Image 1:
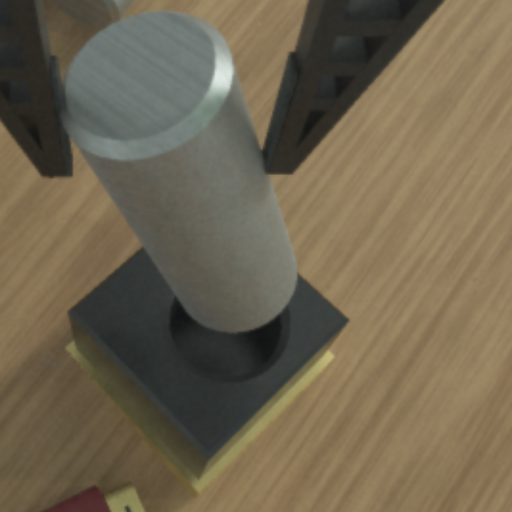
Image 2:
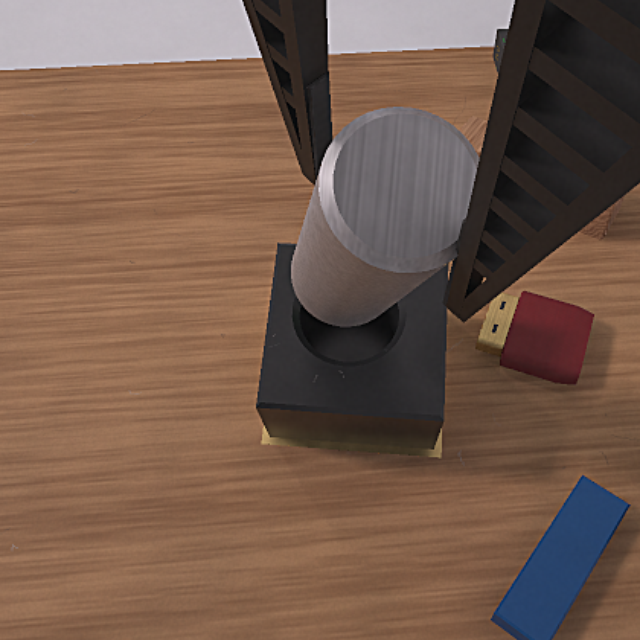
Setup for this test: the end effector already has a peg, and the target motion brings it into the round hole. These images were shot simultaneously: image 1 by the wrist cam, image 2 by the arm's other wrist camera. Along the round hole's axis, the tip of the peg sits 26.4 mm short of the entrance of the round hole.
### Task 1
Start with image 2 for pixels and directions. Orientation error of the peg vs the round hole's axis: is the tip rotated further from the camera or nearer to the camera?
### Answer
further
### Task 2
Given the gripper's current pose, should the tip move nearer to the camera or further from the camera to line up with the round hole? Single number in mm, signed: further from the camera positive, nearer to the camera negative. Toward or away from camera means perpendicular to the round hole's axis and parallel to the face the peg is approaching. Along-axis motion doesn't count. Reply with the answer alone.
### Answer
1
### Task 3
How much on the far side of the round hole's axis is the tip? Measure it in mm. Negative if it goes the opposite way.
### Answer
-1
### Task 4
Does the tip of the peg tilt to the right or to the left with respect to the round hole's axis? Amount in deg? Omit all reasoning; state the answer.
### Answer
8.1° left
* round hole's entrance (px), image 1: [225, 319]
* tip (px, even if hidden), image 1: [237, 278]
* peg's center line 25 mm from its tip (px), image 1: [213, 228]
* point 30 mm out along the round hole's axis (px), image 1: [239, 276]
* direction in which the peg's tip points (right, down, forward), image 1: [0.31, 0.45, 0.83]
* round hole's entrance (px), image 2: [349, 311]
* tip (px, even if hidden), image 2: [344, 274]
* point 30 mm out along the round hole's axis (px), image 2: [346, 265]
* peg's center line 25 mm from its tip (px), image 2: [358, 253]
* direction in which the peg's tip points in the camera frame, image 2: [-0.13, 0.16, 0.98]
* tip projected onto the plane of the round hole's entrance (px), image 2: [346, 314]
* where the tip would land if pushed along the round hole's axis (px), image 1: [225, 315]
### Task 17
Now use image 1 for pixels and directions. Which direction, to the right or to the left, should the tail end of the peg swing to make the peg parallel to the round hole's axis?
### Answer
right
